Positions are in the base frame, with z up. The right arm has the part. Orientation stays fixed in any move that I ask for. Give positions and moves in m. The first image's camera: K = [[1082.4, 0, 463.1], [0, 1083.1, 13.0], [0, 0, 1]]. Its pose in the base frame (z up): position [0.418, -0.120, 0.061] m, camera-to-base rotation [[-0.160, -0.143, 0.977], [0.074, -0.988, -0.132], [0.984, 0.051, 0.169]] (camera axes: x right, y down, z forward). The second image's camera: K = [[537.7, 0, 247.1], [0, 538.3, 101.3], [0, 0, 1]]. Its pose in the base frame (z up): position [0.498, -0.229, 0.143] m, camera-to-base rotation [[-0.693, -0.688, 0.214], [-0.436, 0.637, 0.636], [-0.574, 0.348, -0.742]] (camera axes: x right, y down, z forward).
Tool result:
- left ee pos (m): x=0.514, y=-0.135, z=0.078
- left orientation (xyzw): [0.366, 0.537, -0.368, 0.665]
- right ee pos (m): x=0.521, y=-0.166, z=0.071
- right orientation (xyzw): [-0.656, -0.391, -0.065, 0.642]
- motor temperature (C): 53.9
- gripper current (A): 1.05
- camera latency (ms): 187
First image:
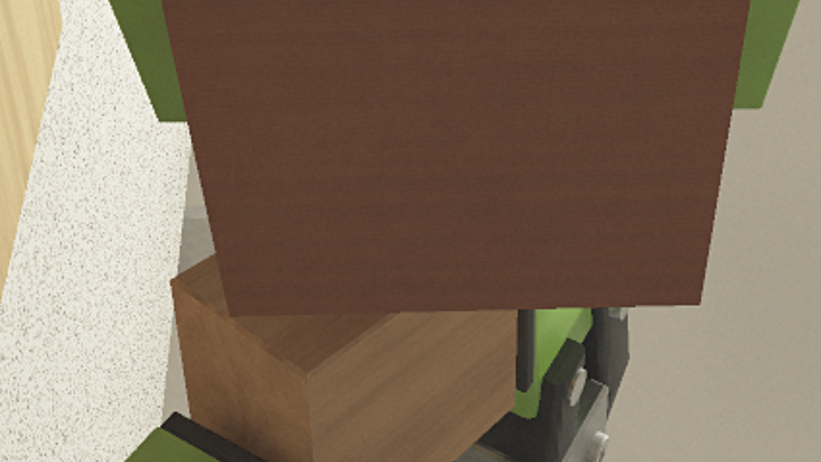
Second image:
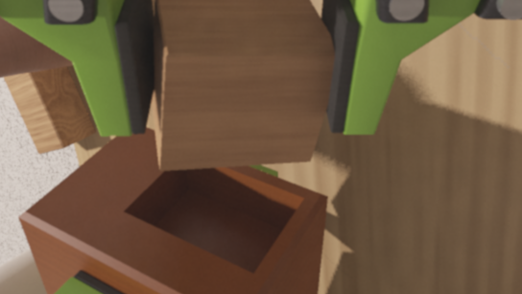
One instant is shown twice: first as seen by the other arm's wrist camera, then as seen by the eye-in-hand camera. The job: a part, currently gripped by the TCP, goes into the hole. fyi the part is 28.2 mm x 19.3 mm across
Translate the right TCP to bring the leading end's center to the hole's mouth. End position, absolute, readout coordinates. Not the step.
x=0.513, y=-0.154, z=0.076
